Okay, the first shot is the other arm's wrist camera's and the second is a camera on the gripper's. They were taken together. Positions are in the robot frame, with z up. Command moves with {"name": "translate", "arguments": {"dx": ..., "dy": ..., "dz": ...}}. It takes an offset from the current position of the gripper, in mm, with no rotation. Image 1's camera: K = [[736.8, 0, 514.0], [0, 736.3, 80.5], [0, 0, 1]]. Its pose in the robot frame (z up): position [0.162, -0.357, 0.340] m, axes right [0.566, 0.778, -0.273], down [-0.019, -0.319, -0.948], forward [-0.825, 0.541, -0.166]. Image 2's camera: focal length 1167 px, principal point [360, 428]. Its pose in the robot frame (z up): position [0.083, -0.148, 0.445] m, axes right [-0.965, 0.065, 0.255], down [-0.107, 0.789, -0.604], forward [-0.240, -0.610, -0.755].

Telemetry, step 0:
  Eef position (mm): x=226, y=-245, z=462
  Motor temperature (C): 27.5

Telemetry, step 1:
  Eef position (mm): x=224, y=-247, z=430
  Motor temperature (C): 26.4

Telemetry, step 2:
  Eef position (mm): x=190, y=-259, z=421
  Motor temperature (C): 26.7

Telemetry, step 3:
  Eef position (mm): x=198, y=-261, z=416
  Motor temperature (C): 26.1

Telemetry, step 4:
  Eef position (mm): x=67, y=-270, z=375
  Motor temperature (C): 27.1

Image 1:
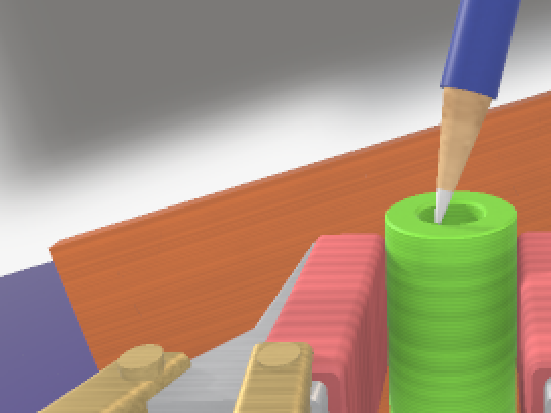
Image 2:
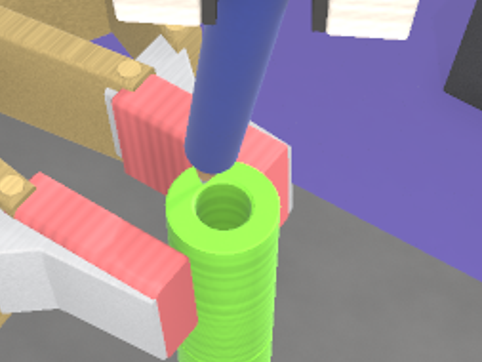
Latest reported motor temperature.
27.1 C
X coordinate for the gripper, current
67 mm
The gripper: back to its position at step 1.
{"name": "translate", "arguments": {"dx": 157, "dy": 23, "dz": 55}}
